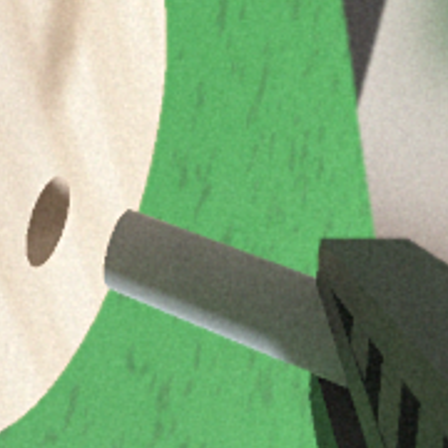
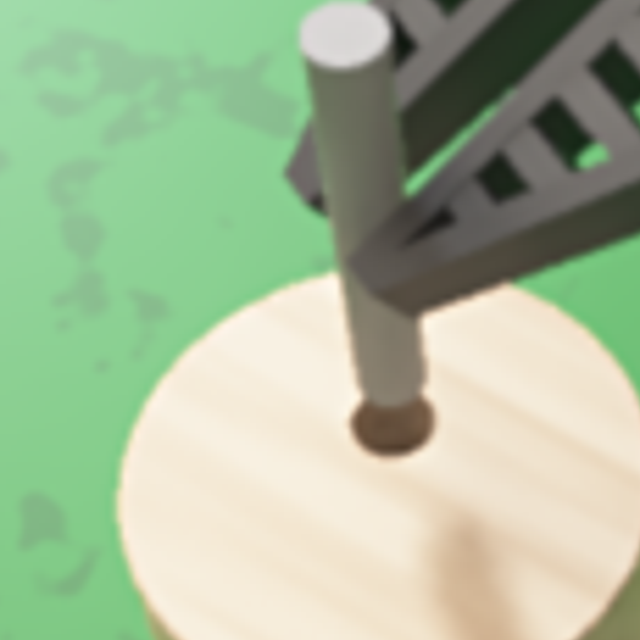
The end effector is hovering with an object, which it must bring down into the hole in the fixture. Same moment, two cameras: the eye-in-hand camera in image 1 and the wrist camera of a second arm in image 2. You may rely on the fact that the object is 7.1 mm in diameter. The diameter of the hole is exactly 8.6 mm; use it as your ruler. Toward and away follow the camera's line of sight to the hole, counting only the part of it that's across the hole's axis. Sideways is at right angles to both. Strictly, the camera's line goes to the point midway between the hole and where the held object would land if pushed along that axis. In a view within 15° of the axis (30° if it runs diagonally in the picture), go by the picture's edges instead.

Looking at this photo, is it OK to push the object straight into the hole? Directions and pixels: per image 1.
Yes. It's lined up and straight, so guide it straight in.

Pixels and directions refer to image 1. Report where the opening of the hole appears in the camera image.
(48, 220)

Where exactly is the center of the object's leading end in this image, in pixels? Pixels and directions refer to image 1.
(120, 248)

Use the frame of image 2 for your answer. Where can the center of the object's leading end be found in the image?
(391, 375)

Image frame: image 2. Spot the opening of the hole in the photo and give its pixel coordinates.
(393, 421)

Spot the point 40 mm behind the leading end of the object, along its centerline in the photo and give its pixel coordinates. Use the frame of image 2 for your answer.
(351, 89)

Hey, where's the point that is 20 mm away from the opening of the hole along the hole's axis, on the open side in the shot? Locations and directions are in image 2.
(377, 297)

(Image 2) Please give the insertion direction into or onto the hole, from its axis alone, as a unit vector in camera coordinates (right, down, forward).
[-0.05, 0.60, 0.80]

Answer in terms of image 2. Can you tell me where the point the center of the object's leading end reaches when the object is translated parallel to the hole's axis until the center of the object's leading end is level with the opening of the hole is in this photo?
(397, 422)

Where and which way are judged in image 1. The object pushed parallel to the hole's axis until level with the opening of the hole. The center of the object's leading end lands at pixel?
(47, 219)

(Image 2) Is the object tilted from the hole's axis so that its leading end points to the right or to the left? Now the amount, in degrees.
0 deg
